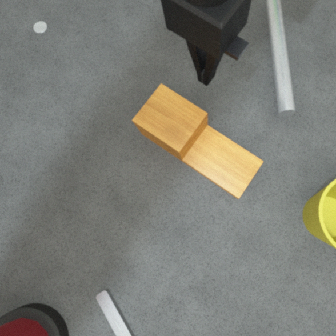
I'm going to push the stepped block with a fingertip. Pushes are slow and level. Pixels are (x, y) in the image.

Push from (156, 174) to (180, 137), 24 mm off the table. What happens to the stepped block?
It slides along with almost no turn.
